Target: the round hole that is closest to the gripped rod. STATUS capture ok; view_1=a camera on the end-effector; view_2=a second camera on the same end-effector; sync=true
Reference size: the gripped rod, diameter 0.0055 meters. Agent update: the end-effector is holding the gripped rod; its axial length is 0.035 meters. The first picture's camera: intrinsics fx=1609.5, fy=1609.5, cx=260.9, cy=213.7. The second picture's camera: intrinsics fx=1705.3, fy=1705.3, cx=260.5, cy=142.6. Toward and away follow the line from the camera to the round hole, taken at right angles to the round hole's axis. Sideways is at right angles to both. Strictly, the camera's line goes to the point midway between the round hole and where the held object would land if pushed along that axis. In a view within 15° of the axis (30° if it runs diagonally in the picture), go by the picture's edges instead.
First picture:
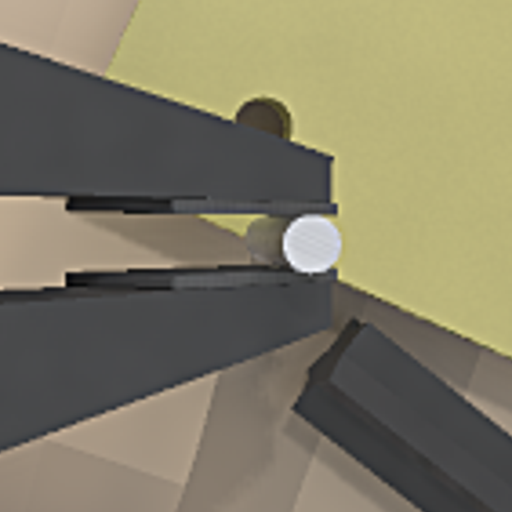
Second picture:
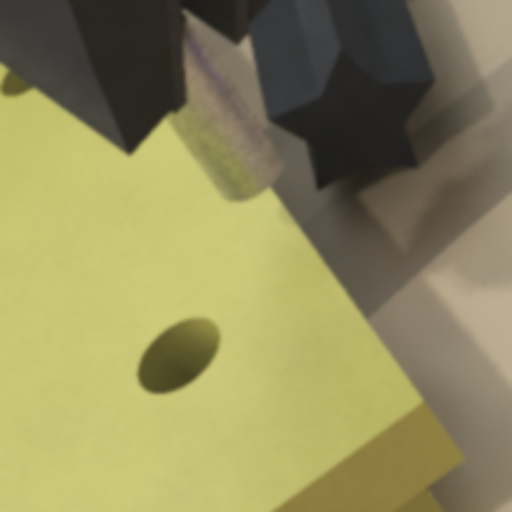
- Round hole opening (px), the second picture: (178, 355)
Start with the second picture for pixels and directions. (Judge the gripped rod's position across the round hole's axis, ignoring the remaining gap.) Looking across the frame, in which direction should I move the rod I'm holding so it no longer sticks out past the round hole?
To the left.
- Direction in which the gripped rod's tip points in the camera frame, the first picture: [-0.11, 0.00, 0.99]
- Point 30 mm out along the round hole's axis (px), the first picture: (307, 111)
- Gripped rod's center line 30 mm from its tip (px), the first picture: (304, 243)
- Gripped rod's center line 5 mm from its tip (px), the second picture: (219, 130)
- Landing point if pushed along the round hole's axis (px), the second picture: (287, 226)
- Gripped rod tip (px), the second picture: (250, 175)
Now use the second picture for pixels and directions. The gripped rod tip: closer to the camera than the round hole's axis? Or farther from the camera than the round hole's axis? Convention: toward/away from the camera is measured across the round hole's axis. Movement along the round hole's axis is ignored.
Farther
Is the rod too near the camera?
No
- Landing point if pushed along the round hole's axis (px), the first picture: (261, 237)
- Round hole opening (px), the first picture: (263, 127)
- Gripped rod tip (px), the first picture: (268, 238)
